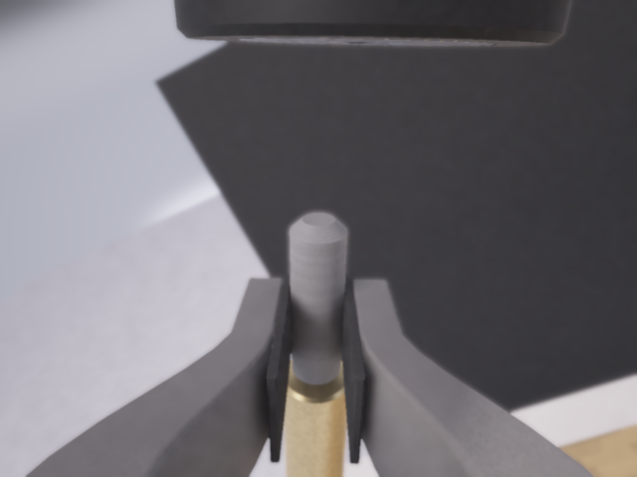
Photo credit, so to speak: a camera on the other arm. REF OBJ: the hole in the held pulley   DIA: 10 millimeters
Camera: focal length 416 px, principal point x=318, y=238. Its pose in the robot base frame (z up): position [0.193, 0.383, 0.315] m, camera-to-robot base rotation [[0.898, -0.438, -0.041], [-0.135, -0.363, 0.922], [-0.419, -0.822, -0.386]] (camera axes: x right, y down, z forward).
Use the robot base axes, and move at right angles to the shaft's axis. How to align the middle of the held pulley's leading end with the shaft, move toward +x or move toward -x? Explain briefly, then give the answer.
Move to the right ≈ -5.0 mm, along [0.88, -0.18, -0.43]
Move further from the camera ≈ 7.3 mm, along [0.21, 0.98, 0.01]
x: -5.0 × 0.88 + 7.3 × 0.21 = -2.9 mm
=> -x

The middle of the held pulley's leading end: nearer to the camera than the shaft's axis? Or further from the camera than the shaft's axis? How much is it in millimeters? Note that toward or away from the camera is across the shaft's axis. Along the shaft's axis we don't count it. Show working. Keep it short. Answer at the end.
Leading end at x=362, y=42, shaft at x=318, y=218
Gap along the axis ≈ 25.4 mm
Pushed straight on, it lands at x=351, y=241
Its miss has a component of 21.5 px nearer to the camera
Scale that way ≈ 2.95 px/mm
Offset = 21.5 / 2.95 = 7.3 mm
=> 7.3 mm nearer

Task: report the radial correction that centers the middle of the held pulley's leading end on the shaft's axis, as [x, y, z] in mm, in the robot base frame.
[-2.9, 8.0, 2.3]

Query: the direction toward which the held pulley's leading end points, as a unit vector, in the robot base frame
[-0.43, 0.05, -0.90]

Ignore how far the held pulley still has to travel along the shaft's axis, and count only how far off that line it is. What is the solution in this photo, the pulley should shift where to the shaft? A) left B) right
A

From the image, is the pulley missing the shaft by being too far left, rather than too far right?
No

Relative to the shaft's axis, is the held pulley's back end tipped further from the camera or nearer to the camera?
Further

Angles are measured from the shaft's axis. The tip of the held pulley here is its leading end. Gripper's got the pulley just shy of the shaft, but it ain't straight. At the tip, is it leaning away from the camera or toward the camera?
Toward

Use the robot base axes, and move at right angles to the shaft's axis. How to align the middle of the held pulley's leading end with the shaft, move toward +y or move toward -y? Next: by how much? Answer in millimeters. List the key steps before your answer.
Move to the right ≈ -5.0 mm, along [0.88, -0.18, -0.43]
Move further from the camera ≈ 7.3 mm, along [0.21, 0.98, 0.01]
y: -5.0 × -0.18 + 7.3 × 0.98 = 8.1 mm
=> 8.1 mm +y
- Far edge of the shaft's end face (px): x=319, y=212
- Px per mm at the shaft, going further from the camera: 2.7
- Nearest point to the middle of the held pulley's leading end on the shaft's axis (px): x=321, y=39
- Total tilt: 3°
